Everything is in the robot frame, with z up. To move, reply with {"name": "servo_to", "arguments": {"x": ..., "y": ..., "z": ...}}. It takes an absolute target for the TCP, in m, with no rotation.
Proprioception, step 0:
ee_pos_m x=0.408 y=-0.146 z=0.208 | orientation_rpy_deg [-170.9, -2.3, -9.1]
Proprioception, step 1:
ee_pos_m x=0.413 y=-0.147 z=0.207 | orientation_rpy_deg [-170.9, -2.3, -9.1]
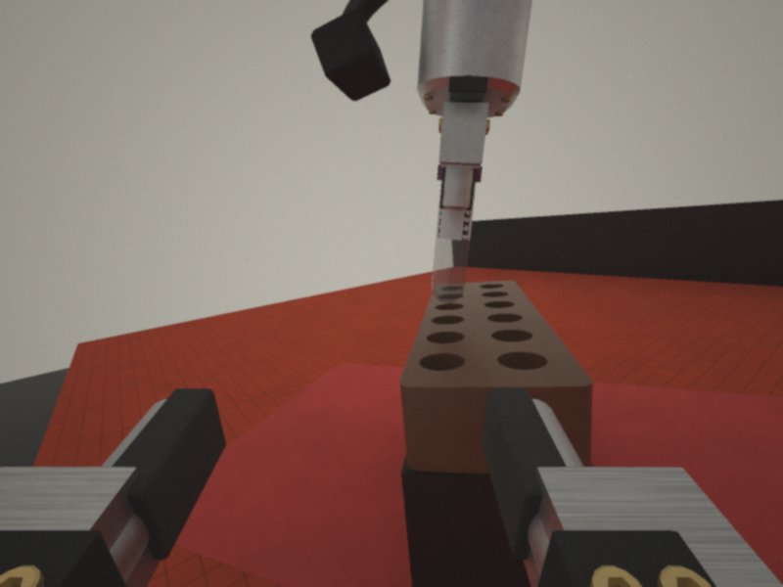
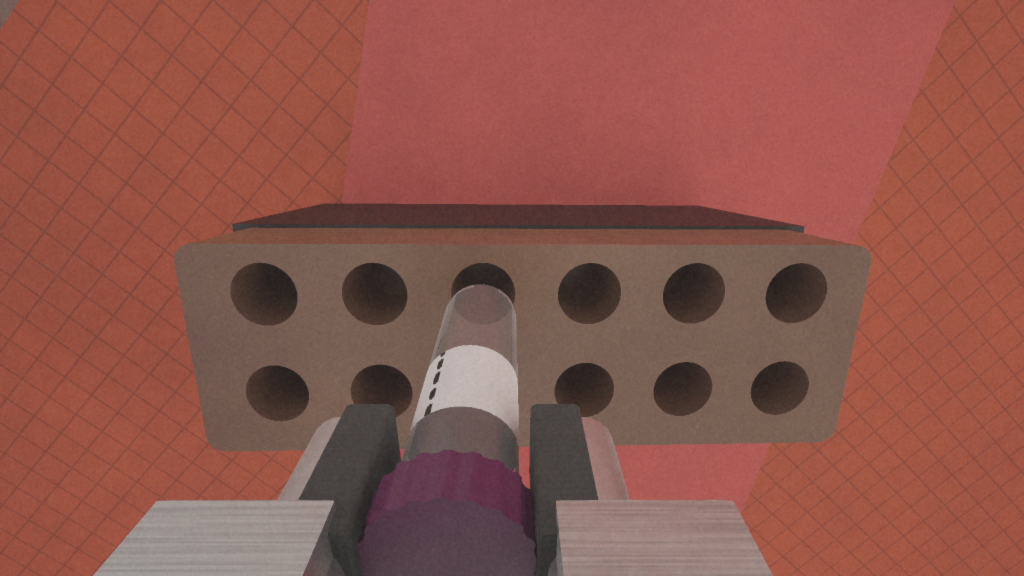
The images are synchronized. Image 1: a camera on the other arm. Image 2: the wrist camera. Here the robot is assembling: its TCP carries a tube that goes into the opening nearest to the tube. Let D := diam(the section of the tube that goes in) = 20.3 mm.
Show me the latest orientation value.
[-170.9, -2.3, -9.1]

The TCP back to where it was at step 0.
{"name": "servo_to", "arguments": {"x": 0.408, "y": -0.146, "z": 0.208}}
